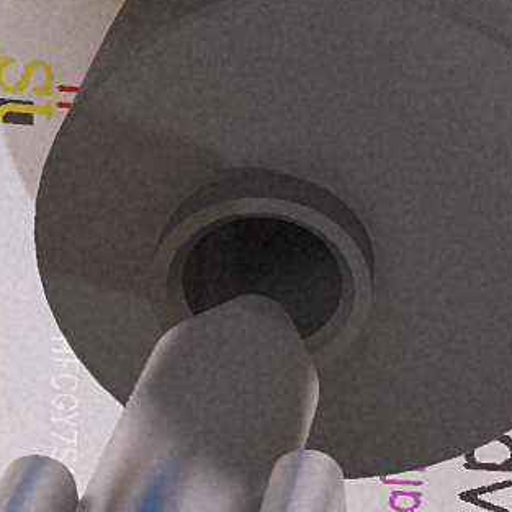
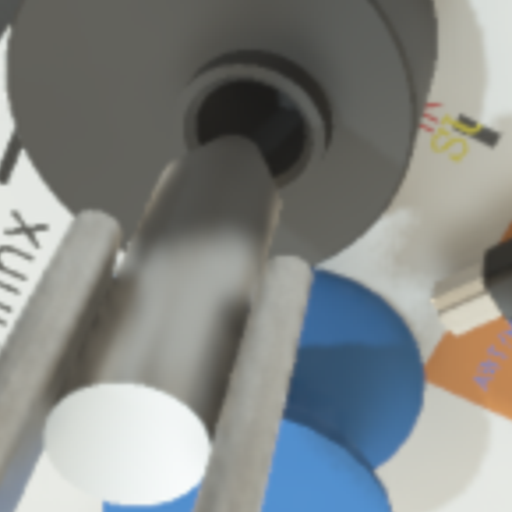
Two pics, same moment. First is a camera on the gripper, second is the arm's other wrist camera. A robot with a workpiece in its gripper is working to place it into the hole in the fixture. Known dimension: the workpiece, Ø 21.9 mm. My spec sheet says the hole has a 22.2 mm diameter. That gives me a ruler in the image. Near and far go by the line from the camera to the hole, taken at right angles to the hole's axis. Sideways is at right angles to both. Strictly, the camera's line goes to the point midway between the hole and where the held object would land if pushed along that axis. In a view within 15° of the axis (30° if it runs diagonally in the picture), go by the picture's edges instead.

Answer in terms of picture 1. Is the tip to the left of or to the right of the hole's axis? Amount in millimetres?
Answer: Right, 0.2 mm
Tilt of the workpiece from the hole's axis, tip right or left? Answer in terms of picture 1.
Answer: Right
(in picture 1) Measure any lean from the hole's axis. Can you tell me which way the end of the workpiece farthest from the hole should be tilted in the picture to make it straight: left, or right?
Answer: Right
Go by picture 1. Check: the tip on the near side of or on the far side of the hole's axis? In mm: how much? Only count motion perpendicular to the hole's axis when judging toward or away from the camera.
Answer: 0.0 mm
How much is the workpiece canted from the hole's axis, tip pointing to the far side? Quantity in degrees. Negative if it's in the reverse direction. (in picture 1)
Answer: 1
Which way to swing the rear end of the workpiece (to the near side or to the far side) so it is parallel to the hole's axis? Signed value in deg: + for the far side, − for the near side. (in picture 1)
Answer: 1
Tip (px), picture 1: (255,326)
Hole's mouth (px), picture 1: (261,291)
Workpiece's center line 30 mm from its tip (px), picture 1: (199,472)
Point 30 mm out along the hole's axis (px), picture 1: (232,432)
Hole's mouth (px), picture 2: (248,135)
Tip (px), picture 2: (234,158)
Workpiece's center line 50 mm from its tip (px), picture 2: (159,358)
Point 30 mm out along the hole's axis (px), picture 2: (197,225)
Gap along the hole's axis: 8.4 mm
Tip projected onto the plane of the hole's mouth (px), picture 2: (247,135)
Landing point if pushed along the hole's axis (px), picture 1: (262,291)
